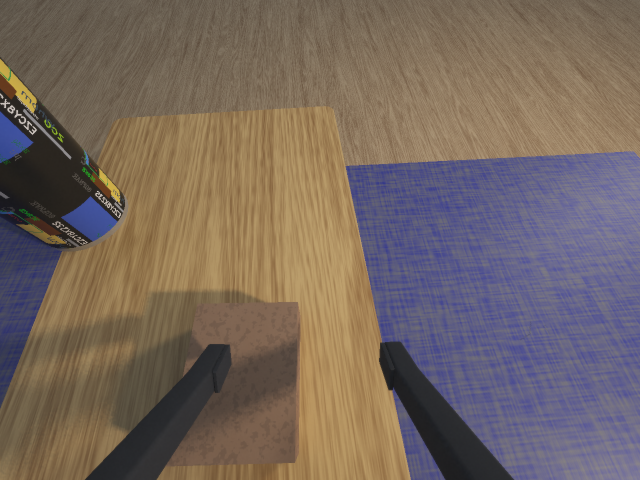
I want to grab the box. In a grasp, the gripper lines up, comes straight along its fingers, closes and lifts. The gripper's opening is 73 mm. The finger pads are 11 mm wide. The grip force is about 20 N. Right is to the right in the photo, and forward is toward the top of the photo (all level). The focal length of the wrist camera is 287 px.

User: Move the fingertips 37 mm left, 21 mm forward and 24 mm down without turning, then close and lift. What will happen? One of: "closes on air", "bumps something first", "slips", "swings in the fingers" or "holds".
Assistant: holds

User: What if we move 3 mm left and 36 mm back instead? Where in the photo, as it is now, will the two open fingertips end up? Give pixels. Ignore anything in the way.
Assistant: [211, 443] and [381, 439]

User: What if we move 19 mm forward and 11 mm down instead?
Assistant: [241, 320] and [371, 318]

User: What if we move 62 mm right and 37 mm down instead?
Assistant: [349, 364] and [468, 362]

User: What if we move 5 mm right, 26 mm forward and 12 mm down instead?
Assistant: [252, 309] and [379, 307]

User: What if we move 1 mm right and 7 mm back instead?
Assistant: [231, 369] and [383, 367]

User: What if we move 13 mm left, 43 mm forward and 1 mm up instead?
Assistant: [220, 271] and [349, 270]

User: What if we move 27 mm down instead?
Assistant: [243, 361] and [370, 359]

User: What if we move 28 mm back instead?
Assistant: [221, 420] and [385, 417]
